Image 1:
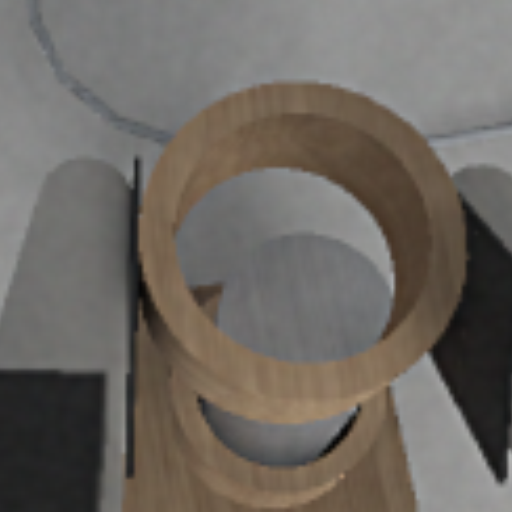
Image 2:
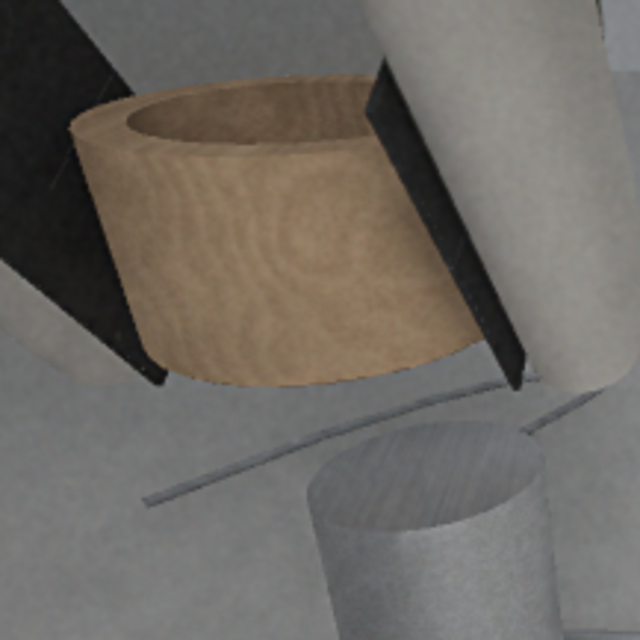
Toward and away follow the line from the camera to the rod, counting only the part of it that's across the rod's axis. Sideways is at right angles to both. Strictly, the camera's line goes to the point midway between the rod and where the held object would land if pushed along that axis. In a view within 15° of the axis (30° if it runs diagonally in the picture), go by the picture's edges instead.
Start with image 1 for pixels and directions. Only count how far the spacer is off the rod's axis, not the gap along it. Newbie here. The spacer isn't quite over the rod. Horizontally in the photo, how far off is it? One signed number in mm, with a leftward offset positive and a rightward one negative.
+5.5 mm
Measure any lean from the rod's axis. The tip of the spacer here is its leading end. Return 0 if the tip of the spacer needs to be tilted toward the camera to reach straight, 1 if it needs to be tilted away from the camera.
0
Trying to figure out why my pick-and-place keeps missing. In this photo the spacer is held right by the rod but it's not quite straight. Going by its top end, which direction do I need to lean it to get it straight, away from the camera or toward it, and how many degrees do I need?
Away from the camera, 3°
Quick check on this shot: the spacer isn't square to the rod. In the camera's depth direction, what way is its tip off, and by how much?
Away from the camera, 3°
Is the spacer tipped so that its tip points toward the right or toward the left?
Its tip points toward the left.
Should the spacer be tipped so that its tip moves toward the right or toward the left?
Its tip should move toward the right.
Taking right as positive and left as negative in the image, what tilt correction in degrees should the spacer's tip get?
2°
